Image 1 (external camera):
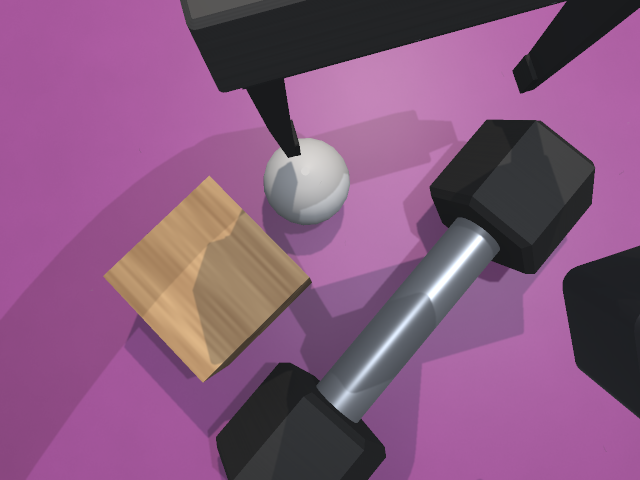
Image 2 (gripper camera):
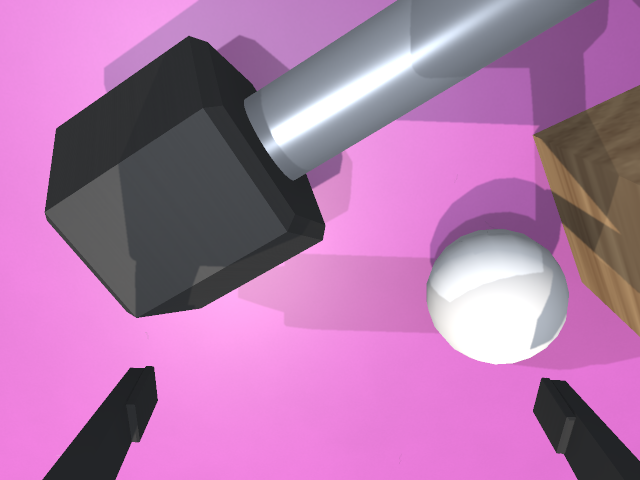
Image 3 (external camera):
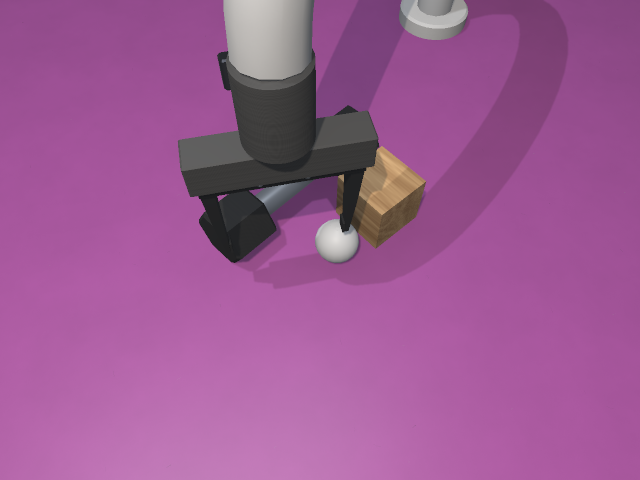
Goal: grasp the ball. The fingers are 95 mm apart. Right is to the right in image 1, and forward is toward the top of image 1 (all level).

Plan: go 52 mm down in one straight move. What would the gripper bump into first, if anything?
The ball
